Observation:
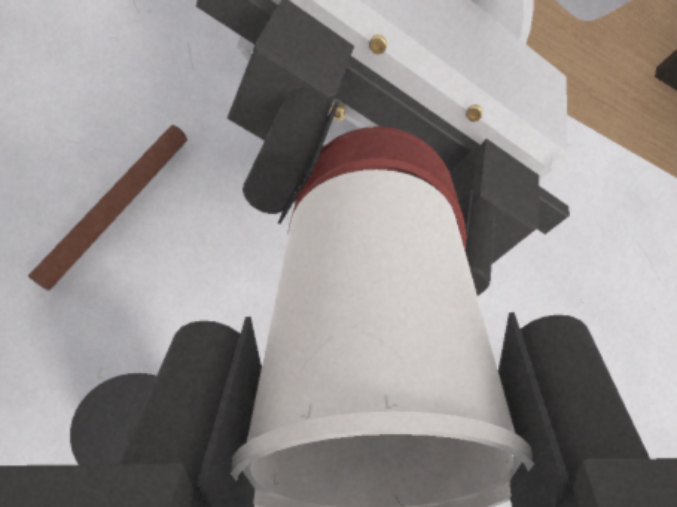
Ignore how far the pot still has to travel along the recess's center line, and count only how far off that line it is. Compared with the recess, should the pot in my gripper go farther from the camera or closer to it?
It should go farther from the camera.
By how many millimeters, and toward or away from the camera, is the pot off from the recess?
18.3 mm toward the camera.
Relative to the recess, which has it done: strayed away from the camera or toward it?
toward
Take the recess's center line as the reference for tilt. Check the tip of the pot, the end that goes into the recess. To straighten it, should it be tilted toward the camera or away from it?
Away from it
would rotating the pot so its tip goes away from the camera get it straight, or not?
yes
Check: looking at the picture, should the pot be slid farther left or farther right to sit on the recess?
Farther right
